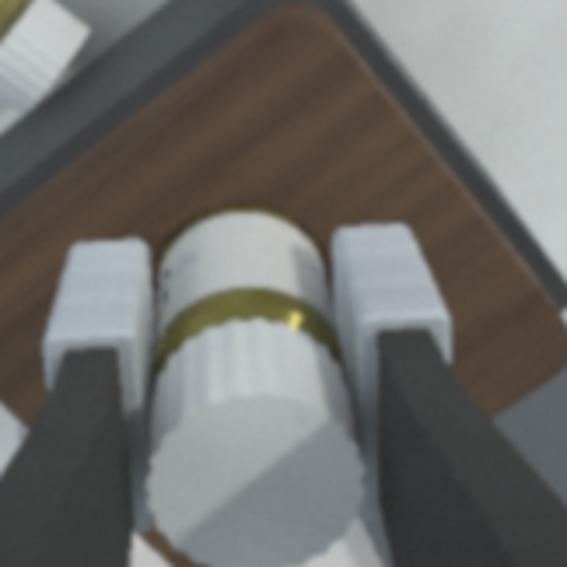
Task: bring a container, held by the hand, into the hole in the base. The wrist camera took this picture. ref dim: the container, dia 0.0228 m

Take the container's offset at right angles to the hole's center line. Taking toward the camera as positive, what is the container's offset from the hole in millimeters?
7.0 mm
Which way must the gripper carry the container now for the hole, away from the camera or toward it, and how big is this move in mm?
Away from the camera, 7.0 mm.
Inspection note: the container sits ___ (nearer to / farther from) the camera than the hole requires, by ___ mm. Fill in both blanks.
Nearer to, 7.0 mm
